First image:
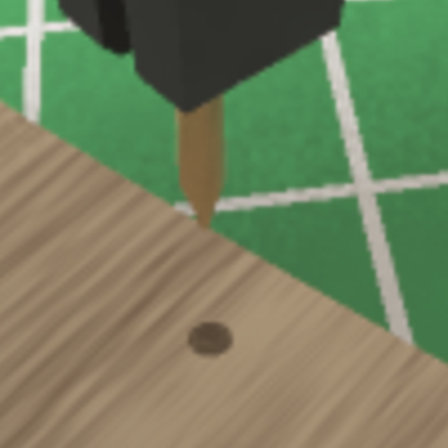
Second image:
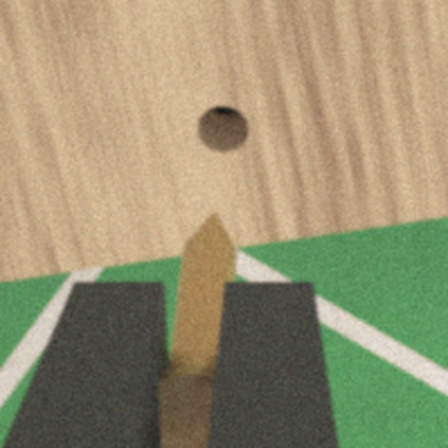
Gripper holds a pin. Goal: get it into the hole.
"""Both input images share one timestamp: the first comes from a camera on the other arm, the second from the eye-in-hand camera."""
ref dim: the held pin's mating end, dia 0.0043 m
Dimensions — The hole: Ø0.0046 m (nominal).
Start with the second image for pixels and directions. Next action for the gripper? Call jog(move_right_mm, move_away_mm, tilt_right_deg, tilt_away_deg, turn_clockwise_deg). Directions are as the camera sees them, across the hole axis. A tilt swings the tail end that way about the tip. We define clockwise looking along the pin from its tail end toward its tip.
jog(0.0, 0.0, 0, 0, 0)
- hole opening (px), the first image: (210,339)
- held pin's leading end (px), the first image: (204,228)
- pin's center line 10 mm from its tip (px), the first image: (201,148)
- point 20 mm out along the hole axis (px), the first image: (202,194)
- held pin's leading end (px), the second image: (214,215)
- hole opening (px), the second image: (222,129)
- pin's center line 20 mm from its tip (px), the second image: (200,349)
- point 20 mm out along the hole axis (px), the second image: (211,242)
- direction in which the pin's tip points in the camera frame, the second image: [0.00, -0.48, 0.88]
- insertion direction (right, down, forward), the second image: [0.00, -0.48, 0.88]
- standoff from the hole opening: 15.6 mm
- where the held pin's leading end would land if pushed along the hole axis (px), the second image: (222,129)
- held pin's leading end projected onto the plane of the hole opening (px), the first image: (210,339)

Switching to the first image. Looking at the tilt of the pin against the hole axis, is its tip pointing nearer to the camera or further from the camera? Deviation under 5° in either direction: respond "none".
none
